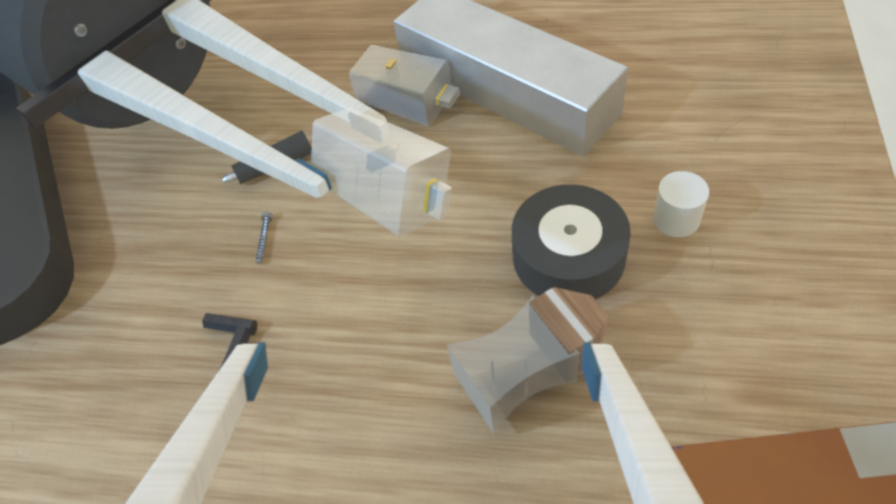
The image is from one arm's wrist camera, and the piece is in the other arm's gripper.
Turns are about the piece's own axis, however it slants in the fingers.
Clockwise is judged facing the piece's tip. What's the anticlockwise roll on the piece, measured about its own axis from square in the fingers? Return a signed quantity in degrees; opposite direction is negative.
-24.0
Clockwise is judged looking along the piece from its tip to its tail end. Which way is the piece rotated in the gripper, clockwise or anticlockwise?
Clockwise
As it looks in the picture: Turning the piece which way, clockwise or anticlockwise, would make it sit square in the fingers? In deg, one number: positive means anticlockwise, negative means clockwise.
24.0
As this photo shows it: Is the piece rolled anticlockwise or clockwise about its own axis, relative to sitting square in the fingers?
Clockwise
